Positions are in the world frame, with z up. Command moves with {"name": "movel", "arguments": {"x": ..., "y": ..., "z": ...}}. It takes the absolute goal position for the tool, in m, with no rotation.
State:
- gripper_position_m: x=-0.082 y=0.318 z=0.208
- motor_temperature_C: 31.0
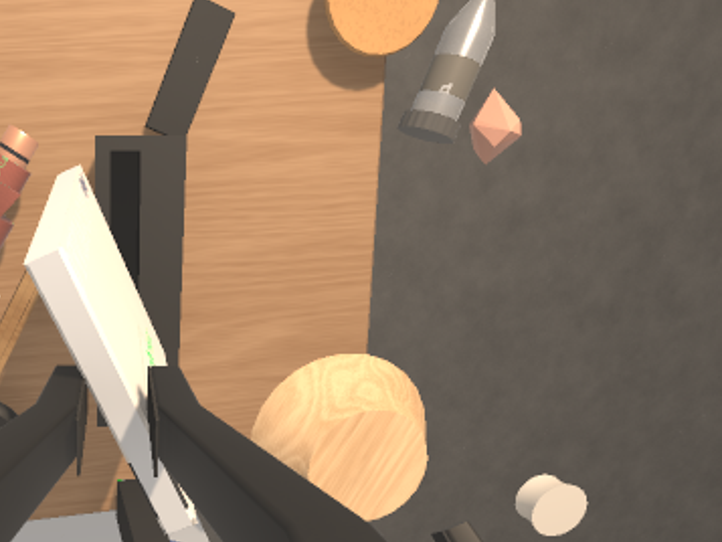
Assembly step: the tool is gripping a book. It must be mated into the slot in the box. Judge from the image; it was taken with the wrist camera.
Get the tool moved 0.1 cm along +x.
{"name": "movel", "arguments": {"x": -0.081, "y": 0.318, "z": 0.208}}
